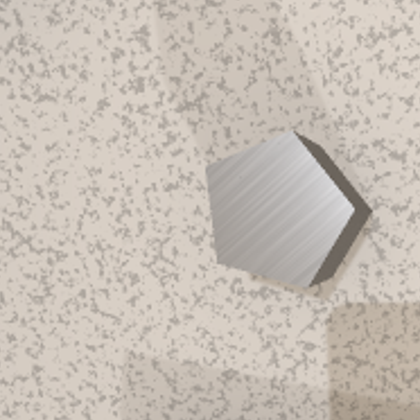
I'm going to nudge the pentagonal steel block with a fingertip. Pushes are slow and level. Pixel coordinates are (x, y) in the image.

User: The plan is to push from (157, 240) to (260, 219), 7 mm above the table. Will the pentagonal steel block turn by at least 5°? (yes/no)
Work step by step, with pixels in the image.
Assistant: In the image, it goes mostly right.
The center of mass is at (292, 213). Projected to the push's height, it's at (300, 214).
The push's line passes through the center of mass.
Pushing right, through the center of mass, slides it with almost no turn.
Answer: no
